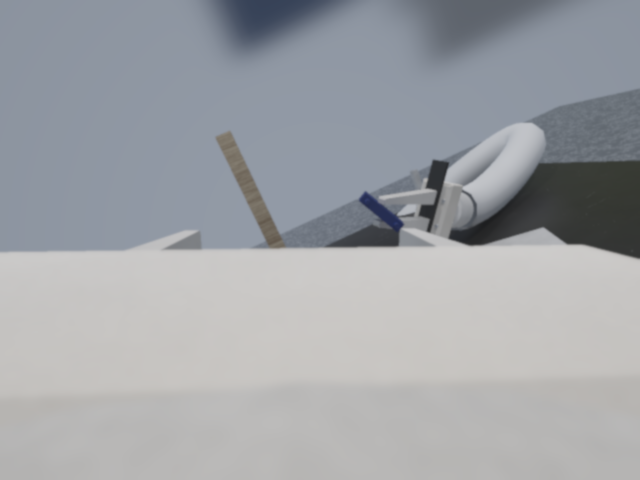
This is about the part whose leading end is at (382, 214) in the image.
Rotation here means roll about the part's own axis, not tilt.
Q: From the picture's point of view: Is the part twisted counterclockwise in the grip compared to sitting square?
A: No
